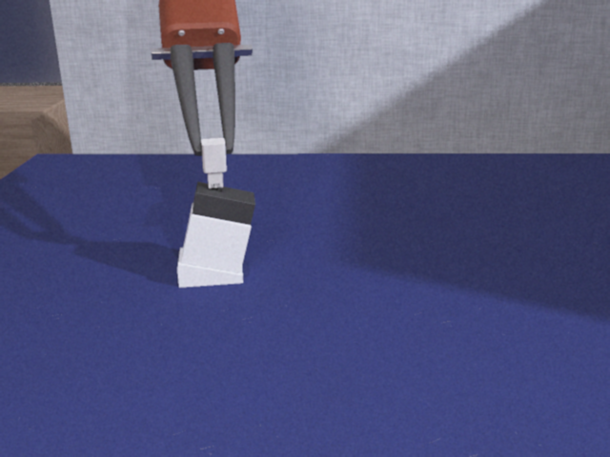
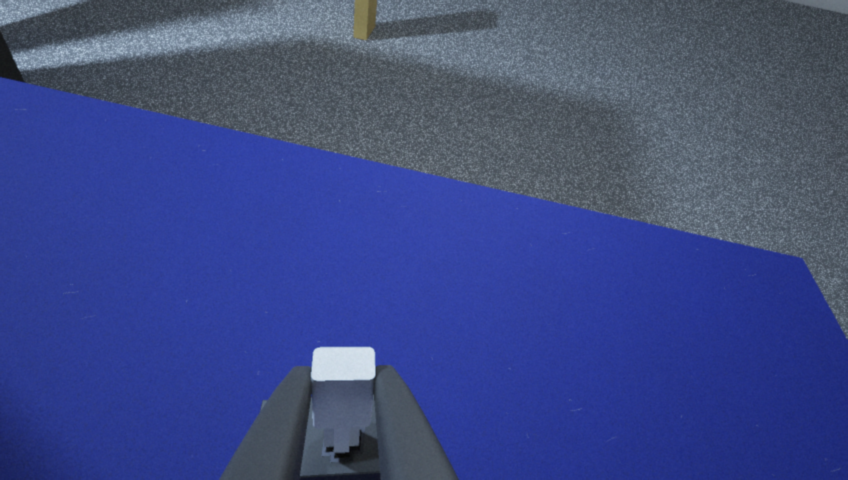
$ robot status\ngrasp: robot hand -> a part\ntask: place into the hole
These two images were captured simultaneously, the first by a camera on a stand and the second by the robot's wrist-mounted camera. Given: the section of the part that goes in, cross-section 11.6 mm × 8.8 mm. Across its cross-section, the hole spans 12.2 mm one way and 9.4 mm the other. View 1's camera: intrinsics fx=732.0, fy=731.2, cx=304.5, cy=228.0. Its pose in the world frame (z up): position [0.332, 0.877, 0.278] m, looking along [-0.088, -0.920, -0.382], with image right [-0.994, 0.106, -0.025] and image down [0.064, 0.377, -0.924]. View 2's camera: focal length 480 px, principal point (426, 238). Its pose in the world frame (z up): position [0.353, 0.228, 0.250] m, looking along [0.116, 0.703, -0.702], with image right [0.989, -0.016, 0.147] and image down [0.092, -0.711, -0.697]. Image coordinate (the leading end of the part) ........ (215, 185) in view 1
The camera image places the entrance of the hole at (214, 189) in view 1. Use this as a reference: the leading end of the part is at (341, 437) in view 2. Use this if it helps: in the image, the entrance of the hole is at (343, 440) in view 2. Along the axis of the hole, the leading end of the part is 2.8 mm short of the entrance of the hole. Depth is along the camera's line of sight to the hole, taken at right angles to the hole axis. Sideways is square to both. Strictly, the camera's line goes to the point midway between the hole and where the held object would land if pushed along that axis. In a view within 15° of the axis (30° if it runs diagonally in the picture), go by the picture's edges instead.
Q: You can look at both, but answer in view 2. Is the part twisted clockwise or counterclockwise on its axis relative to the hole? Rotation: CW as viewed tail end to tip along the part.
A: counterclockwise
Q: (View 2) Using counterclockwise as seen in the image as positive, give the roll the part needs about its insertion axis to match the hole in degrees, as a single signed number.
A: -5.5
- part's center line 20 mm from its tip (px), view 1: (214, 164)
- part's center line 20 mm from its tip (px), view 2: (342, 403)
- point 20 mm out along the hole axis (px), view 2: (328, 416)
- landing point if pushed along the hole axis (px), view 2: (343, 440)
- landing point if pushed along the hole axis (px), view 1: (214, 189)
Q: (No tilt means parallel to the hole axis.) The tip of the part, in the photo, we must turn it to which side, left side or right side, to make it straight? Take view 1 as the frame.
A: left
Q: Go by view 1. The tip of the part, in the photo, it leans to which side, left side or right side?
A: right
